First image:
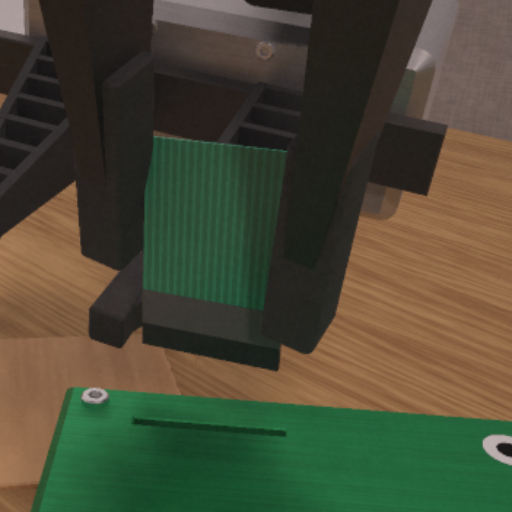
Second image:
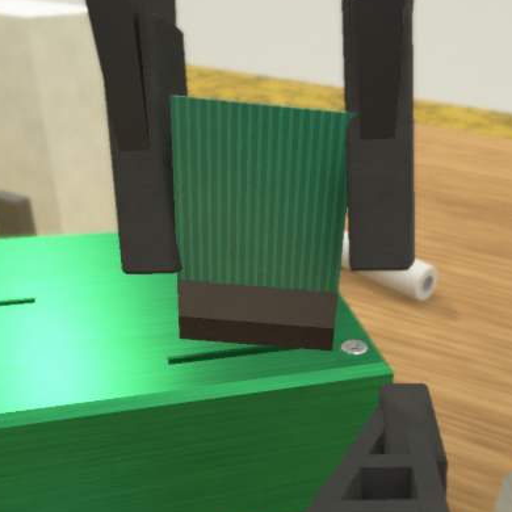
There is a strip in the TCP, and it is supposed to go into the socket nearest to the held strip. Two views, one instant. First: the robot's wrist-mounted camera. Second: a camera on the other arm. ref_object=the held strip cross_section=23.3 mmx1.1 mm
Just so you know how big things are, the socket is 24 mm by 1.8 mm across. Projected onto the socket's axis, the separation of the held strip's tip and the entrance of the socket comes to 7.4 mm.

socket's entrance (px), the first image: [209, 426]
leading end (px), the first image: [208, 355]
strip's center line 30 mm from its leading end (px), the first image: [217, 179]
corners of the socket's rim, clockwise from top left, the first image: [134, 416], [285, 429], [286, 435], [133, 423]
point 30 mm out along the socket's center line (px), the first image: [226, 249]
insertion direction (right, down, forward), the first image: [-0.05, 0.91, 0.40]
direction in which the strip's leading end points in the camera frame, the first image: [-0.01, 0.92, 0.40]
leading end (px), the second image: [256, 343]
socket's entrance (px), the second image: [242, 351]
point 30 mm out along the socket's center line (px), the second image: [238, 180]
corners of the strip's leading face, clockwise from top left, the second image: [180, 335], [332, 347], [332, 351], [179, 338]
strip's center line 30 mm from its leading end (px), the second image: [262, 147]
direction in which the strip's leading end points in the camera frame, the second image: [-0.09, 0.86, 0.50]
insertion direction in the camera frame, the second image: [-0.06, 0.86, 0.51]
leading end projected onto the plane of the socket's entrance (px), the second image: [257, 382]
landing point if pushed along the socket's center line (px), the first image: [205, 394]

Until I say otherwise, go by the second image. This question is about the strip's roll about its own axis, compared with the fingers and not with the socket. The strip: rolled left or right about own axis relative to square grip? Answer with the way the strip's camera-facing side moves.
right

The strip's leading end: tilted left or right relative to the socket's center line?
left

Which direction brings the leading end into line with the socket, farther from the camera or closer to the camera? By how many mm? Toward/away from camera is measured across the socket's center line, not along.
farther, 9.0 mm

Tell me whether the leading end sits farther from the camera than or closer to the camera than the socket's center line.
closer

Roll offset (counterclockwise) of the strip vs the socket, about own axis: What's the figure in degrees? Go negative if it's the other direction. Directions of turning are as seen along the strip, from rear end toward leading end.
-18.1
